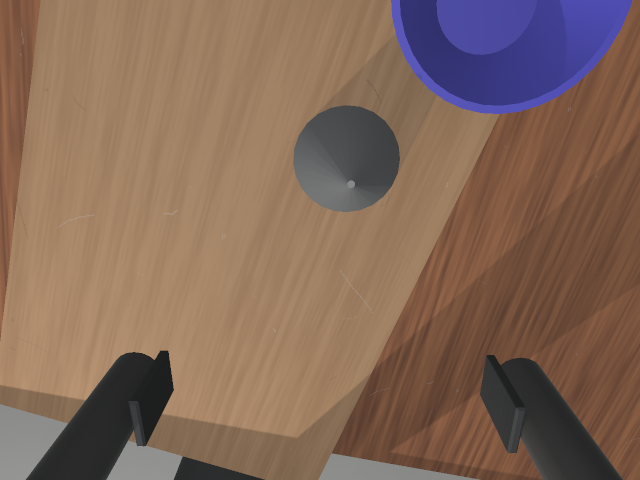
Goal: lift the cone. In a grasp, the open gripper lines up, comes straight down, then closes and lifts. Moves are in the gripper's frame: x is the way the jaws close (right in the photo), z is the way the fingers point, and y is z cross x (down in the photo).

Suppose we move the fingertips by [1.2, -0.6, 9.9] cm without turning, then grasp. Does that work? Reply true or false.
false

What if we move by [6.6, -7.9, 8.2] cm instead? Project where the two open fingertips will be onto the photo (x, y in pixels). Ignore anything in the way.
[395, 62] and [615, 62]

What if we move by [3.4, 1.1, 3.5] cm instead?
[307, 333] and [543, 337]

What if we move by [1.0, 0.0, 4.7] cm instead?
[241, 288] and [465, 291]

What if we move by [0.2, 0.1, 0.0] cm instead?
[179, 372] and [489, 377]

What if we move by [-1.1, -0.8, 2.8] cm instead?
[163, 292] and [420, 295]

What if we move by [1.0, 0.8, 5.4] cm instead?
[246, 298] and [459, 301]

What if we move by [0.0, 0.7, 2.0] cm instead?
[196, 349] and [457, 352]

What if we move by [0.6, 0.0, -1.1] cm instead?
[180, 398] and [521, 403]
